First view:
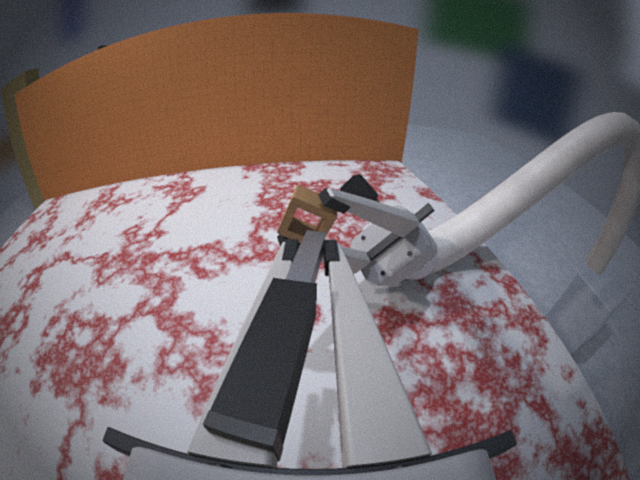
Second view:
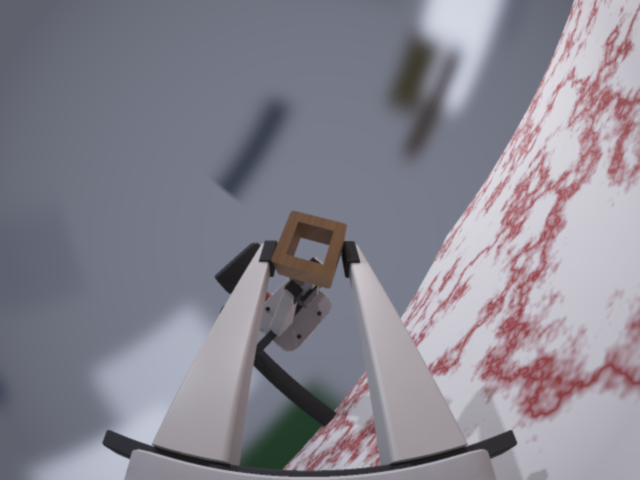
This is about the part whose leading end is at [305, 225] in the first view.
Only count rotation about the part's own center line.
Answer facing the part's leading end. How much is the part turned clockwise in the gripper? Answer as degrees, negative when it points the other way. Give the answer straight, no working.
-17.1
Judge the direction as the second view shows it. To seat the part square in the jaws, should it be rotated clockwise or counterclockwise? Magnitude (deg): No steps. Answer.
counterclockwise, 17.1 degrees
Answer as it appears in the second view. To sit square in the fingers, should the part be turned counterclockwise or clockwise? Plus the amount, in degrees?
counterclockwise, 17.1 degrees
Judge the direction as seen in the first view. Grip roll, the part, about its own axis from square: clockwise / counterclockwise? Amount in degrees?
counterclockwise, 17.1 degrees
